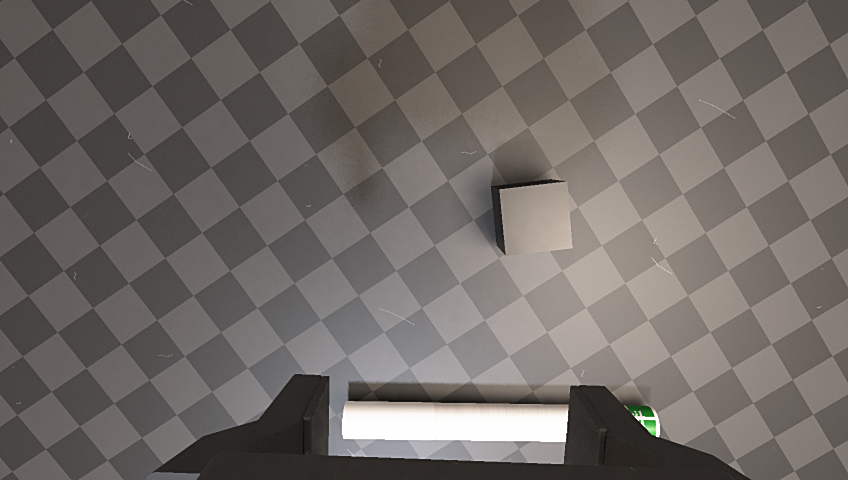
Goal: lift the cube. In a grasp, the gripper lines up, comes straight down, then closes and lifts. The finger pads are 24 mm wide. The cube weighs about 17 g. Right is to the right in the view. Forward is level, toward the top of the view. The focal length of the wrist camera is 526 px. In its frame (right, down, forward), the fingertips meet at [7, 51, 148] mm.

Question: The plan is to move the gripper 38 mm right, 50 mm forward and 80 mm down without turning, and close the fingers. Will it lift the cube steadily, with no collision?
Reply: Yes.
